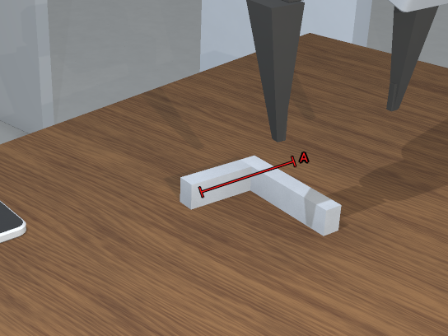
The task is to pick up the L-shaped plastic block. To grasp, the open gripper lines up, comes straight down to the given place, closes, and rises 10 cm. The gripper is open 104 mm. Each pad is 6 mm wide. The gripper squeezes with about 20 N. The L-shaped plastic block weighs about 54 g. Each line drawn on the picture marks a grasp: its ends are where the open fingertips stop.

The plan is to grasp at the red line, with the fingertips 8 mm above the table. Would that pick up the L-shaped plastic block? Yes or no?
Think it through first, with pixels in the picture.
Open fingertips: [201, 192] and [293, 161]
Way in: a finger hits the L-shaped plastic block at [201, 178].
Answer: No
